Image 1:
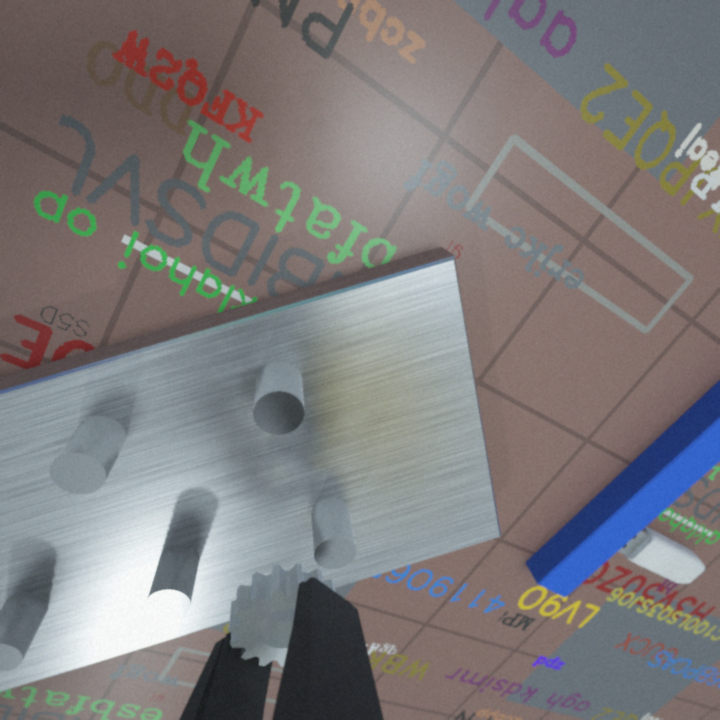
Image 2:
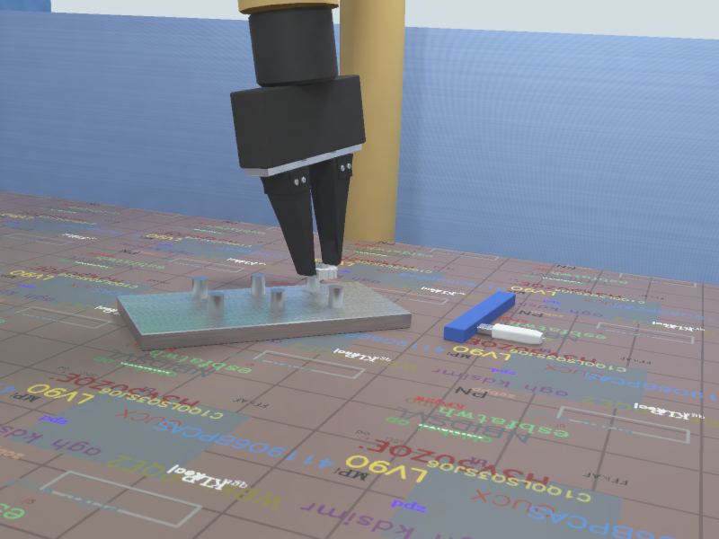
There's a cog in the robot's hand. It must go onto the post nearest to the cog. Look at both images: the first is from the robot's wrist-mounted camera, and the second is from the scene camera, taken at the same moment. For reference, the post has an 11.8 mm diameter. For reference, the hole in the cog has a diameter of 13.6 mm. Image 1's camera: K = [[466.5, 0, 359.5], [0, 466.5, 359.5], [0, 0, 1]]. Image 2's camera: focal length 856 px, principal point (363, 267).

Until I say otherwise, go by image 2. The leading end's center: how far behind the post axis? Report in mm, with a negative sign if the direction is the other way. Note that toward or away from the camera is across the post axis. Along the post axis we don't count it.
-6.7
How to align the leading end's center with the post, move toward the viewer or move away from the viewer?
away
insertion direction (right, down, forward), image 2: [-0.06, 0.97, 0.23]
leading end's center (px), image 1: (285, 603)
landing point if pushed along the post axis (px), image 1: (285, 571)
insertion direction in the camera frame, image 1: [-0.15, -0.42, 0.90]
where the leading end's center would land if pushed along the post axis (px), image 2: (318, 288)
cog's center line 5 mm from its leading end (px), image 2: (319, 269)
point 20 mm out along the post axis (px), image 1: (343, 620)
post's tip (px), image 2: (335, 286)
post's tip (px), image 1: (335, 553)
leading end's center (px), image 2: (319, 275)
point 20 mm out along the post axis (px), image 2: (336, 261)
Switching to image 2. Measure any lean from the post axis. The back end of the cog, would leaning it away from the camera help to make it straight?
No
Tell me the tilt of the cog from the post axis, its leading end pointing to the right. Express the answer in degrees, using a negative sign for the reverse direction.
-1
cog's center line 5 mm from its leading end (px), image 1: (285, 620)
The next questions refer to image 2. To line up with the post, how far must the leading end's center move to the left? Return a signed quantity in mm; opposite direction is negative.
-13.2
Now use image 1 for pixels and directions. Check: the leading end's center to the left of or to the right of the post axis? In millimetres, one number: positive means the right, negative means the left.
-14.0
